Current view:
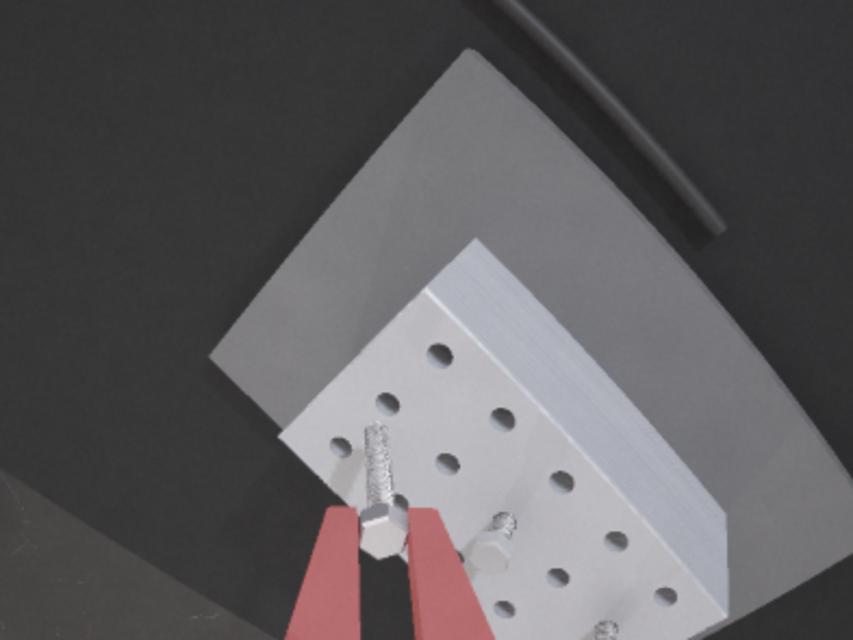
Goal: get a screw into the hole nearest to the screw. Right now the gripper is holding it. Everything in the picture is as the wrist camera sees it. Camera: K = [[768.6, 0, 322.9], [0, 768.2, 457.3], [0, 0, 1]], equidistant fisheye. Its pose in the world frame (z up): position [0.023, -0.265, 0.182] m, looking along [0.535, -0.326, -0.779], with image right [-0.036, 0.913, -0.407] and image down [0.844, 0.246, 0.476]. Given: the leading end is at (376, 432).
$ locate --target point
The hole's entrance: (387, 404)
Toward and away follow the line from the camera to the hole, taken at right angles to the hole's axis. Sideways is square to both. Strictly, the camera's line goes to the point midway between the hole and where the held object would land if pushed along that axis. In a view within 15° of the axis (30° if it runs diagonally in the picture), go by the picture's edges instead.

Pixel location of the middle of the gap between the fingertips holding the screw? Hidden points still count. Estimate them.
(381, 518)
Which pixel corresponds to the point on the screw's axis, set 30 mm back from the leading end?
(382, 522)
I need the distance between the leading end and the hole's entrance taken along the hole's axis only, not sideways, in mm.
8 mm
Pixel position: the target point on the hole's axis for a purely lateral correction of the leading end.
(374, 421)
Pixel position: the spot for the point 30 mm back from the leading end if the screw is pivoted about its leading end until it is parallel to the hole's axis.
(312, 513)
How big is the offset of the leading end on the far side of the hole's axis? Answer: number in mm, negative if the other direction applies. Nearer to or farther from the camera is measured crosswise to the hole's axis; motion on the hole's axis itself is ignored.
2
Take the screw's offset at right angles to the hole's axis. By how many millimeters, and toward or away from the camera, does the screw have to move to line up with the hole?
2 mm toward the camera.
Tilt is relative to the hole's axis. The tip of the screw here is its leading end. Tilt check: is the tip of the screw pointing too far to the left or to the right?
left
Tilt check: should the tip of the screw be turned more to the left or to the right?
right
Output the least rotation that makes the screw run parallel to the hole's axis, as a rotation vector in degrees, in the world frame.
[23, 1, 0]
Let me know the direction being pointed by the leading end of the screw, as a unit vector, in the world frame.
[0.01, -0.38, -0.92]
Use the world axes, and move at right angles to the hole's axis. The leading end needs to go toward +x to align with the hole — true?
No
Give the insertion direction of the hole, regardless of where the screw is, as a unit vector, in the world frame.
[0.00, 0.00, -1.00]
